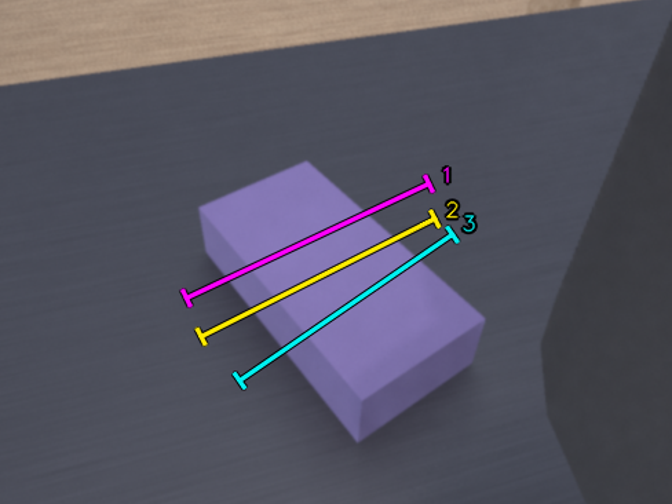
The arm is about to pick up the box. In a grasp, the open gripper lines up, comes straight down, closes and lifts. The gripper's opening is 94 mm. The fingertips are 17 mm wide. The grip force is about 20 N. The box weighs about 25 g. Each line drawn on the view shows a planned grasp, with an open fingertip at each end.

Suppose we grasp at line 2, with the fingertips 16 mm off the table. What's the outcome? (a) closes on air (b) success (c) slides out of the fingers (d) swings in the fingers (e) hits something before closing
b
